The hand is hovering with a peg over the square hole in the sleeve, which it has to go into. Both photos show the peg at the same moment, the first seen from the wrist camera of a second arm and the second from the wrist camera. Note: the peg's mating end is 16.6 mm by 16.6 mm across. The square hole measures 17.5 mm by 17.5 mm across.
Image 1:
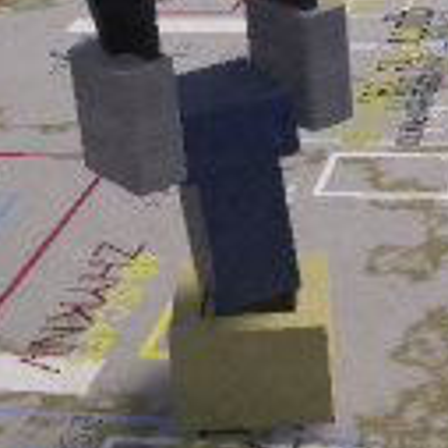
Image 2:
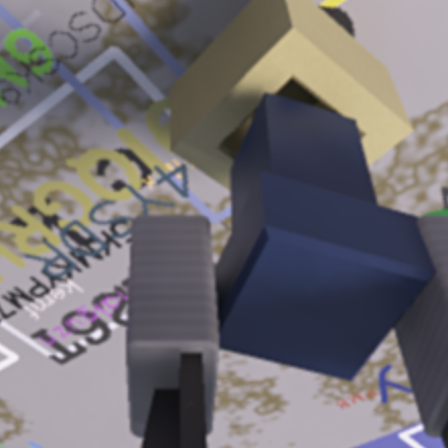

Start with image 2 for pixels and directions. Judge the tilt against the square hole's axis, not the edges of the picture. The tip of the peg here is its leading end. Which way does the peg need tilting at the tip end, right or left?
Left
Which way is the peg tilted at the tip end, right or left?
Right
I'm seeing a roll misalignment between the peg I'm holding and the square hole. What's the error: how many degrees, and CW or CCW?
22° CCW
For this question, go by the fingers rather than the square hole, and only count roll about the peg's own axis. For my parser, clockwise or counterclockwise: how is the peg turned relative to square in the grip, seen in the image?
clockwise
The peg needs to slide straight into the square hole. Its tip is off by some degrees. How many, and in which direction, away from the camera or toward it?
3 degrees, away from the camera.
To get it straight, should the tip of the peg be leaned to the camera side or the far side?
Lean it 3° to the camera side.
